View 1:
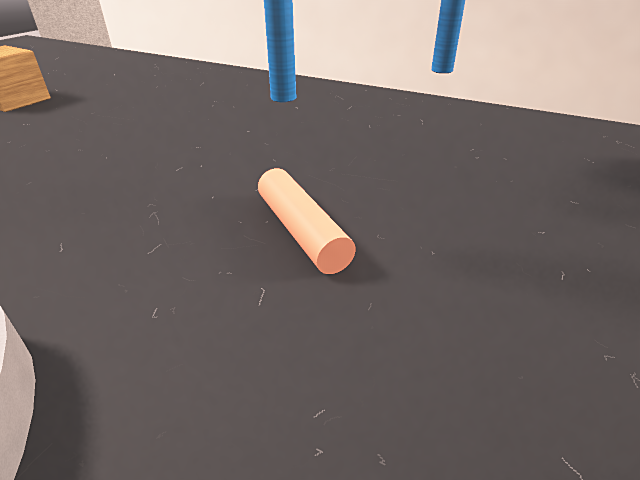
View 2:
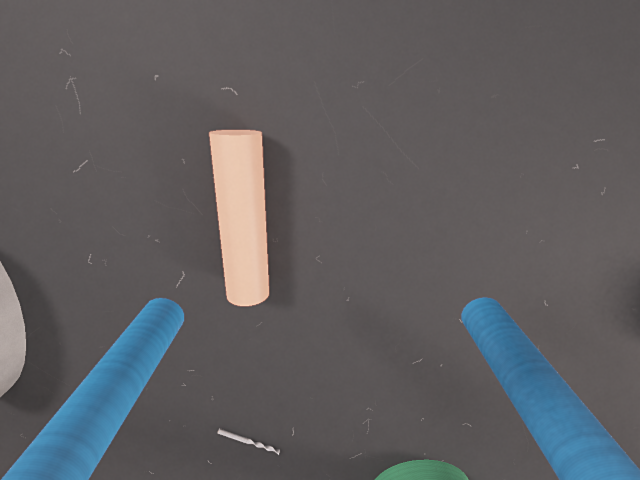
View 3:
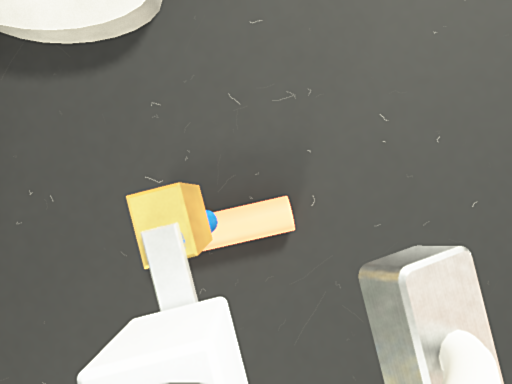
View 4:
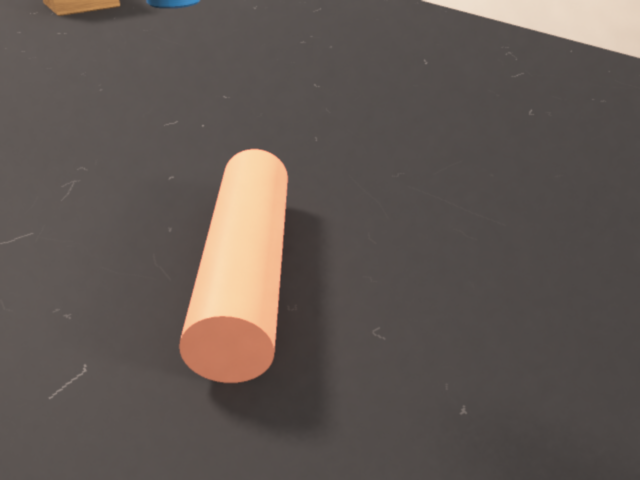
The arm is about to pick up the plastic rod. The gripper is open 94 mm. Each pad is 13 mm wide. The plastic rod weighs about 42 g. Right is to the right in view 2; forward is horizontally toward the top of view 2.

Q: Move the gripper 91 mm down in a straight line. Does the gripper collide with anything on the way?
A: Yes
